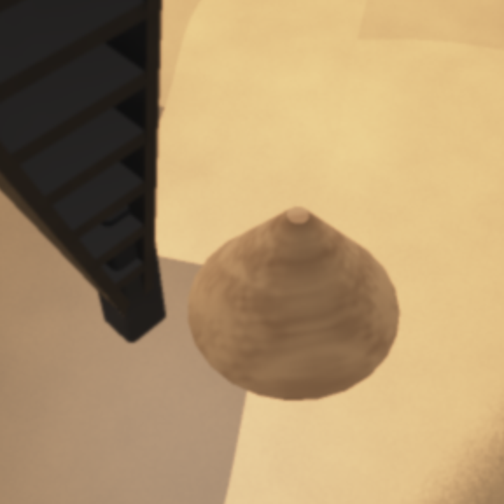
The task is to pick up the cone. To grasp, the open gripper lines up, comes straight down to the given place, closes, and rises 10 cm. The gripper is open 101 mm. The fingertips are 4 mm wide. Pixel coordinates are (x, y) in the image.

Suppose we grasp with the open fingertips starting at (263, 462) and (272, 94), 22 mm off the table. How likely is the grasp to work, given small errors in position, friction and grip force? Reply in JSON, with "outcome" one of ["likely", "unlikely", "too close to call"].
{"outcome": "too close to call"}
